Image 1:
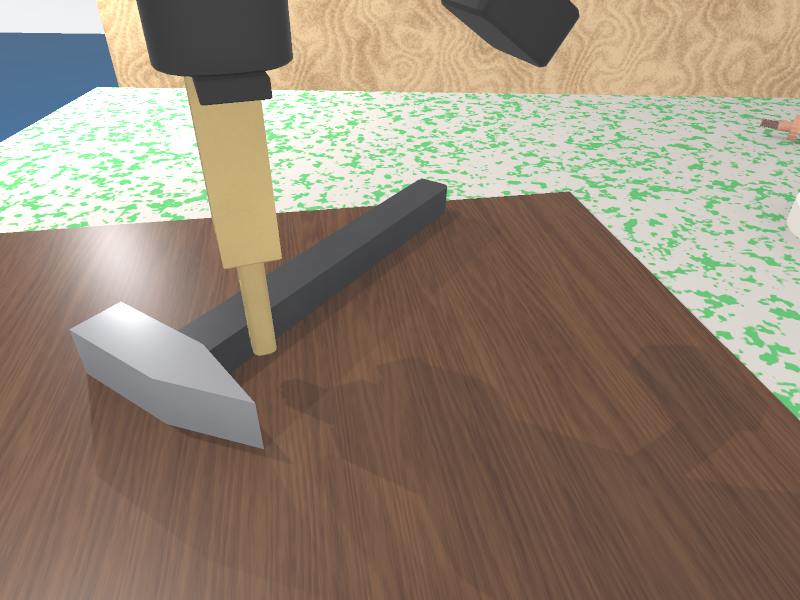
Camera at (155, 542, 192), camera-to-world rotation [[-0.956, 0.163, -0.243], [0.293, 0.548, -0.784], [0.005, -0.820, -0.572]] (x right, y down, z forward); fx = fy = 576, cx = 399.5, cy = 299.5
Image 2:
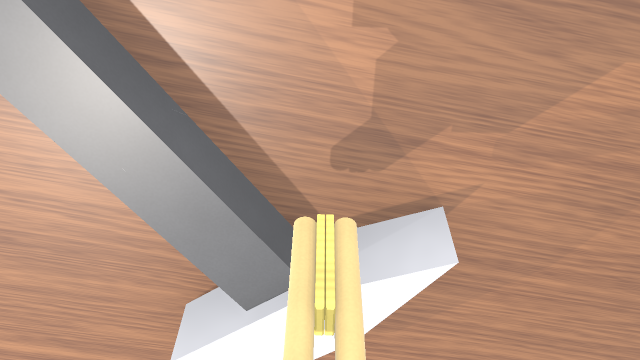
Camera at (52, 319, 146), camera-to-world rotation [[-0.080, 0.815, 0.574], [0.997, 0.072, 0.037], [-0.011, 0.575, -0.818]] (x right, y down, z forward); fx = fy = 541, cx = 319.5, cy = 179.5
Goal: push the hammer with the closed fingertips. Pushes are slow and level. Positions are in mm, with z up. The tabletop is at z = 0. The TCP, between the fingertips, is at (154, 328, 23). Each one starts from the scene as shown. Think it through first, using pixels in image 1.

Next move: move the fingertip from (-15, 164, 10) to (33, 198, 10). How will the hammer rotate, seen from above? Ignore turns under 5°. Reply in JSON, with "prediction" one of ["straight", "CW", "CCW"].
Center of mass: (188, 351)
Path: (466, 187) to (421, 215)
Looking along the push, its line passes 1 mm right of the center of mass.
That leaves almost no lever to turn it.
Answer: {"prediction": "straight"}

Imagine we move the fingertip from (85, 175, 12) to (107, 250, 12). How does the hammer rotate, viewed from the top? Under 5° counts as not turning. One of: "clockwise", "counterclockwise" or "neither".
Center of mass: (188, 351)
Path: (341, 207) to (331, 265)
Looking along the push, its line passes 61 mm left of the center of mass.
Pushing on the left turns it clockwise.
Answer: clockwise

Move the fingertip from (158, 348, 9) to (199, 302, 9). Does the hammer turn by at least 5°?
Center of mass: (188, 351)
Path: (263, 397) to (170, 352)
Looking along the push, its line passes 2 mm left of the center of mass.
That leaves almost no lever to turn it.
Answer: No
